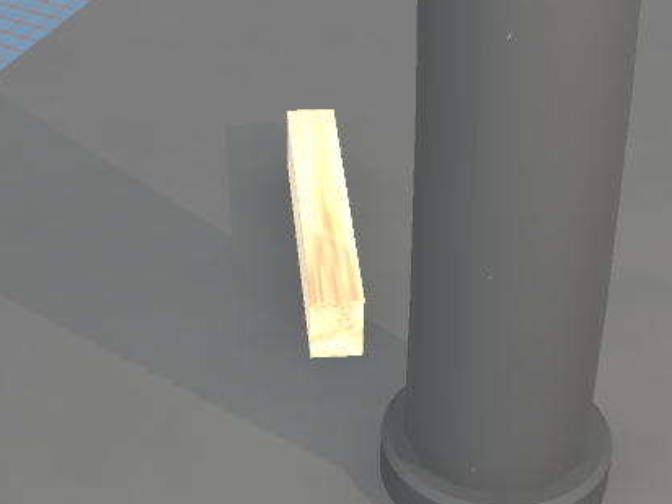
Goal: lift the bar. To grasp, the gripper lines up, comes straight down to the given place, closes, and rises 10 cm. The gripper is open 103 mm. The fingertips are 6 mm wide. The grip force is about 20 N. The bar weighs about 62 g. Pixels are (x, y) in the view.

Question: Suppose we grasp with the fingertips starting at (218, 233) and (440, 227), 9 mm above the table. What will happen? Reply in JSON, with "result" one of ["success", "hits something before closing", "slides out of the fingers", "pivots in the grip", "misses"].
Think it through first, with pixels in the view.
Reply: Way in: clear.
The fingers overlap it by 22 mm from their tips.
Width at the pads: 21 mm
Once gripped, the pads press on it head-on.
Weight: about 62 g
Center of mass: (322, 225), 5 mm horizontally from the middle of where it's gripped
The pads can hold that.
Answer: {"result": "success"}
